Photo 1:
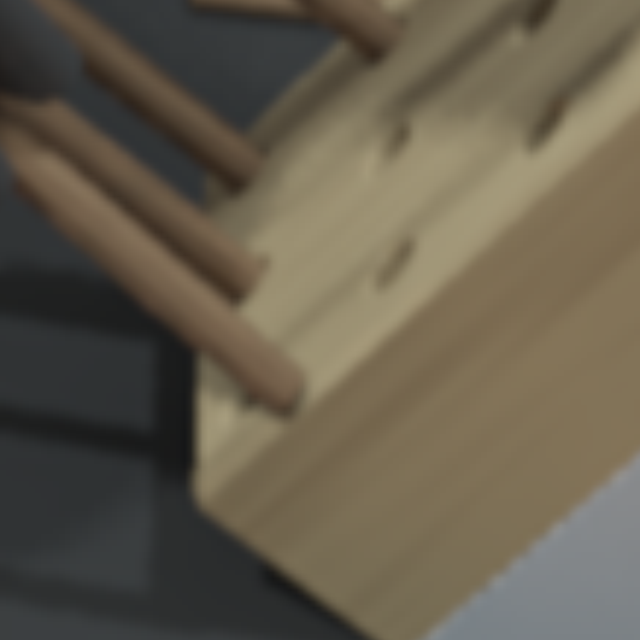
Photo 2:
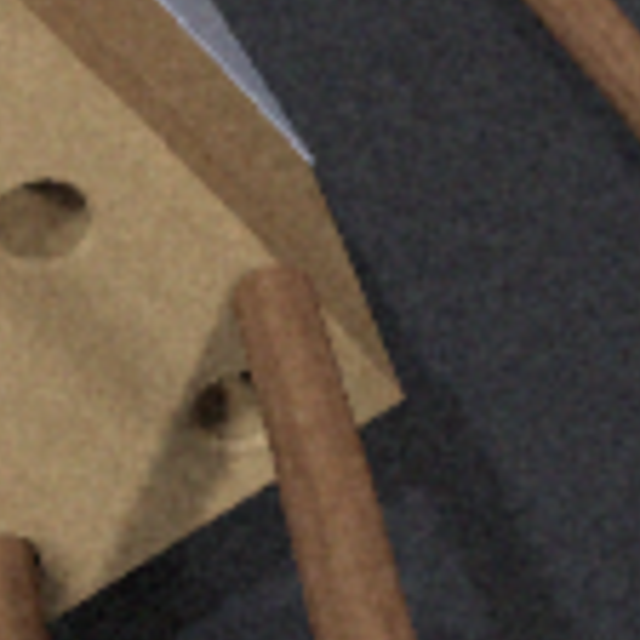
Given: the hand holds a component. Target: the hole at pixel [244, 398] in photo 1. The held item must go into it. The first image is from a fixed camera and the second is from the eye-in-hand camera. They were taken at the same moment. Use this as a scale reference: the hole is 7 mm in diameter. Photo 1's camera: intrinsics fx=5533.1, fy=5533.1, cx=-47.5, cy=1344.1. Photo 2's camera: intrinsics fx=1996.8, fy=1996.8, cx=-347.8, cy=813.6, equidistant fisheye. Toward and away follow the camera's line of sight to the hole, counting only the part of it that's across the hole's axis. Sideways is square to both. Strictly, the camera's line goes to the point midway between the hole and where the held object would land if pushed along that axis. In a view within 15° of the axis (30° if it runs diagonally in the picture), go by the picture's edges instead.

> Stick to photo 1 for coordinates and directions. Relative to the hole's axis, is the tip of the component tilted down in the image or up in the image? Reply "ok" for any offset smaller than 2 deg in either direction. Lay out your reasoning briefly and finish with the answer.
Tip at [289, 393]
30 mm back along its center line: [100, 229]
If it were straight, that would be at [92, 240]
The difference has a component of 13.7 px up in the image
At about 9.11 px/mm, that's 13.7 / 9.11 = 1.5 mm
Its rear end leans asin(1.5 / 30) = 3° that way, so its tip points down in the image
Final answer: down

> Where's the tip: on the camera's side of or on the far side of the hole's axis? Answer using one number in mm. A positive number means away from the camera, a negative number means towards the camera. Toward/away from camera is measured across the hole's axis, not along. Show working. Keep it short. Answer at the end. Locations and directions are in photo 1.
Photo 1: tip at [289, 393], hole at [244, 398]
Photo 2: tip at [272, 295], hole at [239, 412]
Let g be the gap along the axis, d the offset away from photo 1's camera, and s the offset downward in photo 1
s ≈ -3.6 mm
In photo 1 it looks -3.7 mm out along the axis: 0.93 g + 0.38 d = -3.7
In photo 2 it looks 4.9 mm across the axis (right is positive): -0.66 d + 0.75 s = 4.9
Solving: g = 0.7 mm, d = -11.5 mm
Final answer: -11.5
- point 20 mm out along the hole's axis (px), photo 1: [116, 299]
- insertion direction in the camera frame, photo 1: [0.76, 0.49, 0.43]
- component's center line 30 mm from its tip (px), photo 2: [353, 593]
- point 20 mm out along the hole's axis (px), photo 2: [295, 603]
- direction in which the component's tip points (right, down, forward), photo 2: [0.05, -0.79, 0.61]
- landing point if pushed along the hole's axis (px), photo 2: [270, 289]
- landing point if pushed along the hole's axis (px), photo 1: [293, 396]

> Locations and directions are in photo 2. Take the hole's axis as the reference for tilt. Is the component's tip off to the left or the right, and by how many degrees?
The right, 2°

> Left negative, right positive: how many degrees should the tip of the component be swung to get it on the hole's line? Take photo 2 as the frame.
-2°
